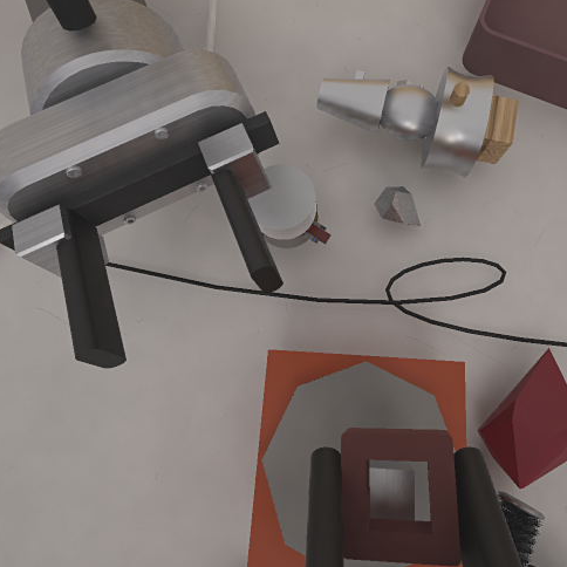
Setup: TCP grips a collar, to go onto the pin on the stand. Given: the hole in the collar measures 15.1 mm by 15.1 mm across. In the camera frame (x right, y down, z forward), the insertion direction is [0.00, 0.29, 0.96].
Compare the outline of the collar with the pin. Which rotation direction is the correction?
Clockwise
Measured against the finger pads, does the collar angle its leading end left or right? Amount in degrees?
9.5° right
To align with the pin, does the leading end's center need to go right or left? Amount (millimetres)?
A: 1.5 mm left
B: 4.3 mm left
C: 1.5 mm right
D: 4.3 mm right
A
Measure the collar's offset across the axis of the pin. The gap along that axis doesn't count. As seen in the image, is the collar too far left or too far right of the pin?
Too far right
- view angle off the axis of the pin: 15.4°
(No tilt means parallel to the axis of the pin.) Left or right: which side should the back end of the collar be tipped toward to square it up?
Right
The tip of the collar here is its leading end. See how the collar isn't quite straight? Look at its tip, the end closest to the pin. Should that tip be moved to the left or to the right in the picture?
Left
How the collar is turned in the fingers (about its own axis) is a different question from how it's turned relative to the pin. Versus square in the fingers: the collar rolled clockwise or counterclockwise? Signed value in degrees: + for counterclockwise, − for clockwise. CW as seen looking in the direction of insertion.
-0.1
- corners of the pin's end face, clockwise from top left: [365, 467], [414, 470], [414, 527], [363, 524]
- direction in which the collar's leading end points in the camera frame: [0.16, 0.29, 0.94]
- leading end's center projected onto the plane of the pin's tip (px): [394, 477]
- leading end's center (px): [399, 486]
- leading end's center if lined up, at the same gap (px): [394, 507]
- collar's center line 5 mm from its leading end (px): [398, 491]
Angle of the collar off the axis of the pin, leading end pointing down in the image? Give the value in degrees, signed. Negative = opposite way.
0.6
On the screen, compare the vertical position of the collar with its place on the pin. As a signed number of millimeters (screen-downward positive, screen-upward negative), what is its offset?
-4.9 mm
